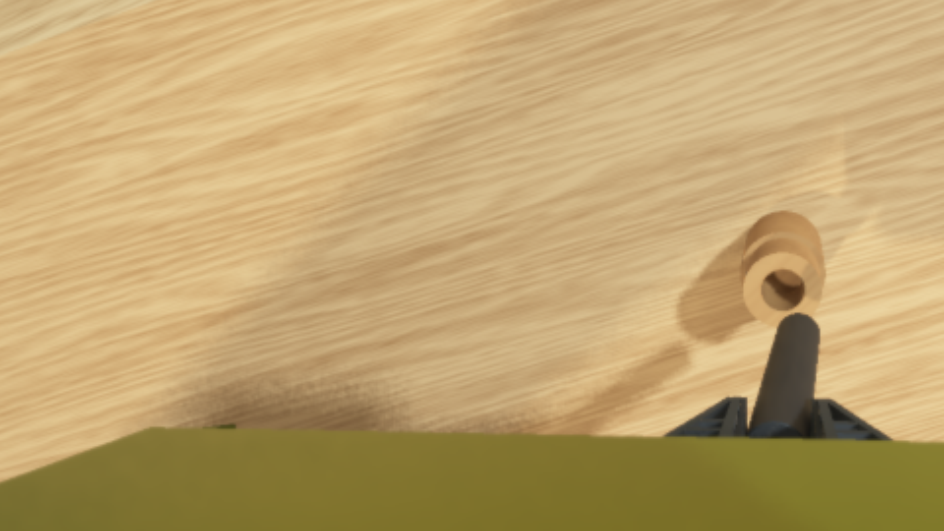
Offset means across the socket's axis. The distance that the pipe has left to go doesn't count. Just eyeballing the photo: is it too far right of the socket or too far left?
It's too far right.
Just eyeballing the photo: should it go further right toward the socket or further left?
It should go further left.
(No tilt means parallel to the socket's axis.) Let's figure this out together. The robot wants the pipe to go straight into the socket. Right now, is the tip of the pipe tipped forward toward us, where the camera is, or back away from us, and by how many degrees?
Back away from us, 5 degrees.
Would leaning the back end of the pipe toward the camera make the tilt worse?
Yes
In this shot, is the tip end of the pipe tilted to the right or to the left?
It's tilted to the right.
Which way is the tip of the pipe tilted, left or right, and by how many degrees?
Right, 4 degrees
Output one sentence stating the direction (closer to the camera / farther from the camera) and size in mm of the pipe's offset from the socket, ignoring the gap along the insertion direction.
The pipe is 3 mm farther from the camera.
